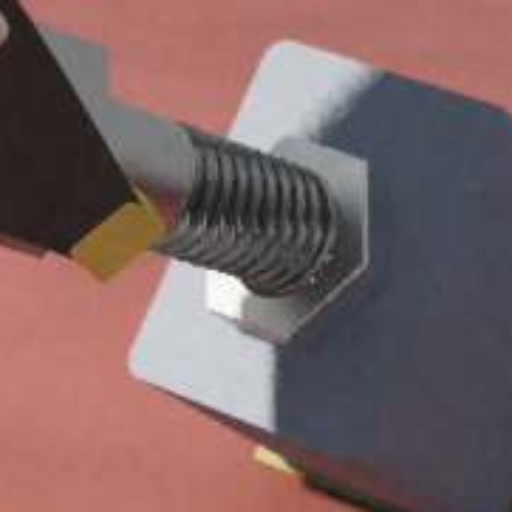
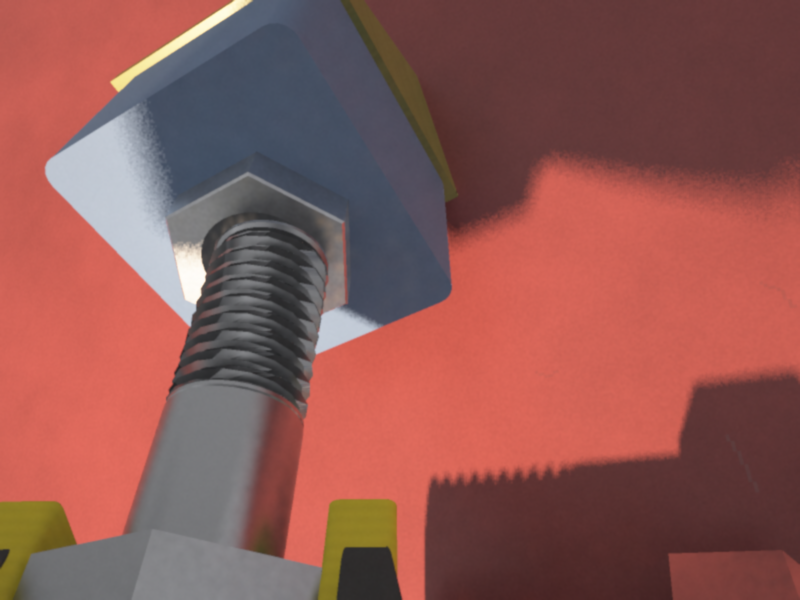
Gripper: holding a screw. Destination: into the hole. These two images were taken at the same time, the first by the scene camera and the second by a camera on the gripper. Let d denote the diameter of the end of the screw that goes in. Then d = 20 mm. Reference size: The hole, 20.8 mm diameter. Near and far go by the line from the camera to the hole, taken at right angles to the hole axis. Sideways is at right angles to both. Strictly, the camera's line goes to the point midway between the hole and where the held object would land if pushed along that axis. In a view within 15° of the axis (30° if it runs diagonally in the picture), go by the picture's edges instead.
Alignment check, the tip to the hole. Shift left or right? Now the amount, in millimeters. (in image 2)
1.9 mm left
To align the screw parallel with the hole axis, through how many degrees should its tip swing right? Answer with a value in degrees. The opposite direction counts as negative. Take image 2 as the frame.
3
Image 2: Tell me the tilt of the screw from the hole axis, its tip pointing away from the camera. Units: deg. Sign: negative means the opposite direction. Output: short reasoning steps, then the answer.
Tip at (273, 259)
50 mm back along its center line: (203, 555)
If it were straight, that would be at (195, 514)
The difference has a component of 46.3 px away from the camera
At about 4.76 px/mm, that's 46.3 / 4.76 = 9.7 mm
Its rear end leans asin(9.7 / 50) = 11° that way, so its tip points toward the camera
Answer: -11
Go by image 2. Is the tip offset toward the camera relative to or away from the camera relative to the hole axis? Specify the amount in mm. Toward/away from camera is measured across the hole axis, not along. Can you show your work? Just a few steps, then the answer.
Image 2: tip at (273, 259), hole at (260, 263)
Image 1: tip at (296, 231), hole at (284, 235)
Let g be the gap along the axis, d the offset away from image 2's camera, and s the offset to the right in image 2
s ≈ 1.9 mm
In image 2 it looks -1.4 mm out along the axis: 0.6 g + 0.8 d - 0.01 s = -1.4
In image 1 it looks -1.4 mm across the axis (down is positive): 0.77 d + 0.64 s = -1.4
Solving: g = 2.2 mm, d = -3.4 mm
Answer: 3.4 mm toward
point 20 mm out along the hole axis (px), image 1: (211, 187)
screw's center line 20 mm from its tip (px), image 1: (204, 199)
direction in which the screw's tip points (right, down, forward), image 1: [0.69, 0.07, 0.72]
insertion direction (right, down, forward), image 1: [0.55, 0.18, 0.82]
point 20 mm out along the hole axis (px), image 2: (235, 337)
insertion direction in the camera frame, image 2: [0.01, -0.61, 0.79]
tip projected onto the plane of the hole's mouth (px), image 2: (275, 251)
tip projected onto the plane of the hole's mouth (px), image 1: (304, 237)
